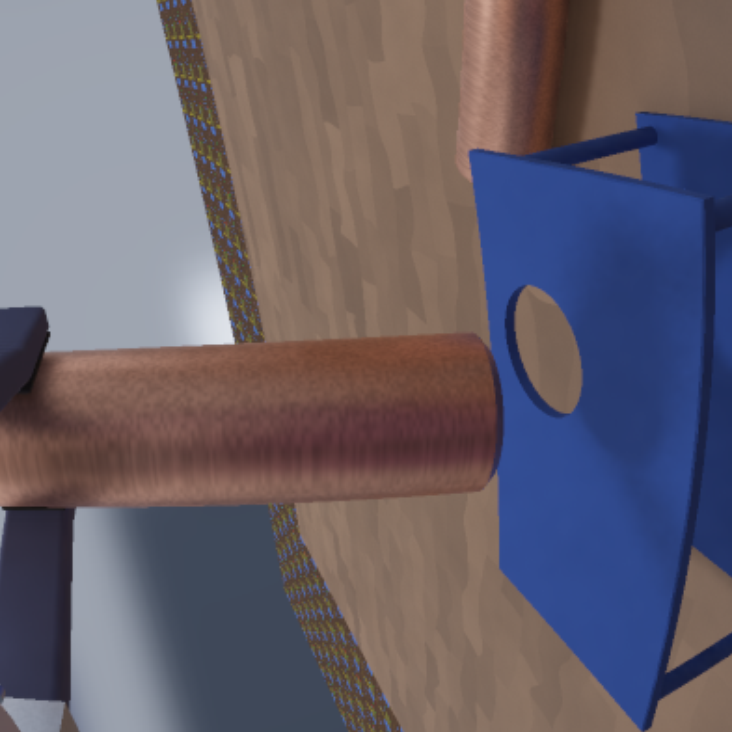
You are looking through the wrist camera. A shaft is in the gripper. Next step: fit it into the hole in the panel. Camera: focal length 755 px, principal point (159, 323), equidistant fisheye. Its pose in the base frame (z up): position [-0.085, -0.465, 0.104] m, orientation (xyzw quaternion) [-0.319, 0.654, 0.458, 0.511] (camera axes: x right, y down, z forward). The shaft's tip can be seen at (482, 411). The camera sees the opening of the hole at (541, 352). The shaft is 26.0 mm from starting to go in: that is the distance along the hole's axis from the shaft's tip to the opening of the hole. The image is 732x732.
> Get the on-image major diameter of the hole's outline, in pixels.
137 px
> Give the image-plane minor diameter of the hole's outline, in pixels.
67 px
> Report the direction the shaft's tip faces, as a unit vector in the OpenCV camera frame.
[0.99, -0.05, -0.14]
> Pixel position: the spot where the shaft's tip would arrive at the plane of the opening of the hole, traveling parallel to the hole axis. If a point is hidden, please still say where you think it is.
(588, 371)
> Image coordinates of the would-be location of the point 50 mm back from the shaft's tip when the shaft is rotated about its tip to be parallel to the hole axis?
(234, 494)
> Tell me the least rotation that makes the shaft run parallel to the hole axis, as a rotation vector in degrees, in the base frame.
[6, -16, 0]
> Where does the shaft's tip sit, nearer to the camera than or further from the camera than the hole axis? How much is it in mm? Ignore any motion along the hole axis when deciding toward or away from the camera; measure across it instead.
nearer, 15.9 mm
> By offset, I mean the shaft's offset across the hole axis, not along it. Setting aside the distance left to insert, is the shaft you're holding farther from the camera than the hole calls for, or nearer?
Nearer
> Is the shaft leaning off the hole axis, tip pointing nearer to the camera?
yes
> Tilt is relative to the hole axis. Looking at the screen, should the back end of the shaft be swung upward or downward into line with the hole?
downward
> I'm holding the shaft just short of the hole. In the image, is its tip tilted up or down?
Down
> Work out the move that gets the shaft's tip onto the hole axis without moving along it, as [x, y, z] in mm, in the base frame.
[9.9, 14.5, 0.0]
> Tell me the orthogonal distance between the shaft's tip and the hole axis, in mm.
17.5 mm
